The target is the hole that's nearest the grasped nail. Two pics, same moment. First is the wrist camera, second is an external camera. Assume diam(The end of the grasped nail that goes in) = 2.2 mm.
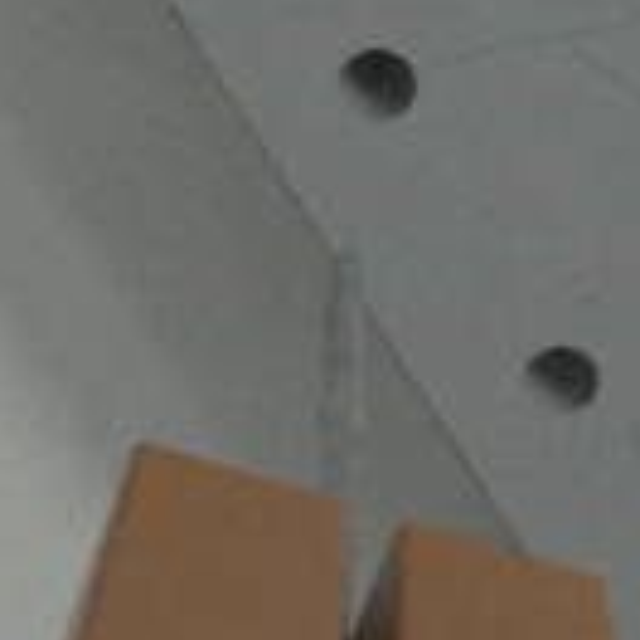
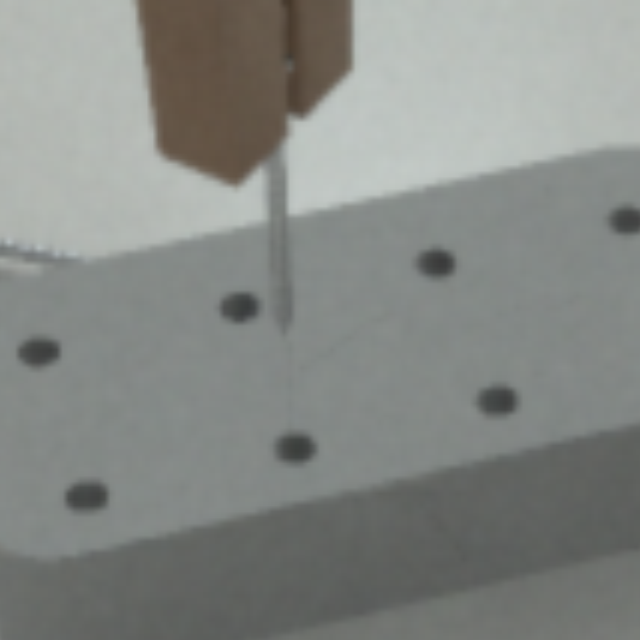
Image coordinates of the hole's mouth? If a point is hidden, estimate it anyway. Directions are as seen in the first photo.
(376, 85)
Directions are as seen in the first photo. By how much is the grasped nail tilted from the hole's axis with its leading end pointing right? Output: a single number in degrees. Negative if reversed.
0
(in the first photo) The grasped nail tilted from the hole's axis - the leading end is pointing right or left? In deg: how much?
0 degrees
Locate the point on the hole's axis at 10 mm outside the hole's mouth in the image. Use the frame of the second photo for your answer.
(291, 385)
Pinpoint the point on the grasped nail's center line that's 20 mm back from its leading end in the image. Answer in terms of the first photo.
(334, 476)
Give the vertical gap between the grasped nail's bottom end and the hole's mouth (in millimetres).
18.4 mm
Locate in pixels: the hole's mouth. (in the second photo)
(295, 448)
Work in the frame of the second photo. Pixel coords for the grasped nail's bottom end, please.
(284, 337)
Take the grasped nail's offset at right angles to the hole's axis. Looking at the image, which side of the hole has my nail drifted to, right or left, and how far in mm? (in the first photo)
Left, 1.0 mm
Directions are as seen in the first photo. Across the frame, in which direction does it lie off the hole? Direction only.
left
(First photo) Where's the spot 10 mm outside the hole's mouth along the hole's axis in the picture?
(371, 169)
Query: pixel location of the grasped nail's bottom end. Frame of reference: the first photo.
(348, 247)
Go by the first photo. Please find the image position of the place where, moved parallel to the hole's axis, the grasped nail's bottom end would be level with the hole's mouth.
(360, 84)
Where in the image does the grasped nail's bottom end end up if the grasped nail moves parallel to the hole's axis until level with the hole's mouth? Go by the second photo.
(292, 454)
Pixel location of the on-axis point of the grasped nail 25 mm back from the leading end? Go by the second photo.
(274, 163)
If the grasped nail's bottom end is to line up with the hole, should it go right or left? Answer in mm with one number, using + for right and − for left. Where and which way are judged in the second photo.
+0.4
